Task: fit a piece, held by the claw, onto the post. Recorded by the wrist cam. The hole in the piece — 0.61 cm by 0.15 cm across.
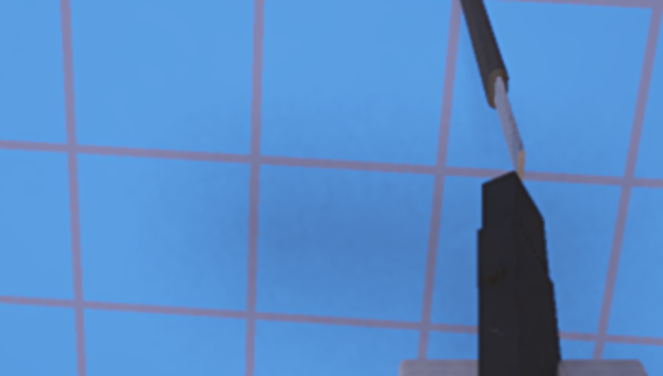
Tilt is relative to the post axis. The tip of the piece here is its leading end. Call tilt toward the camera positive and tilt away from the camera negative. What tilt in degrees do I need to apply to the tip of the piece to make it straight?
-5°
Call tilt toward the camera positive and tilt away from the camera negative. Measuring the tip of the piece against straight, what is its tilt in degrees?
+5°
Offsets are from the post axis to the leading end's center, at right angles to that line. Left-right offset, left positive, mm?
2.9 mm
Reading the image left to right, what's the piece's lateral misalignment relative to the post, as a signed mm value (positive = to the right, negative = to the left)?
-2.9 mm
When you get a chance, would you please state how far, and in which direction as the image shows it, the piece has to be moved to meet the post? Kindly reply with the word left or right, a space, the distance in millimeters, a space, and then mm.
right 2.9 mm
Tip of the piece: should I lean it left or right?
Left.
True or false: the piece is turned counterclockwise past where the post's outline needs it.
True
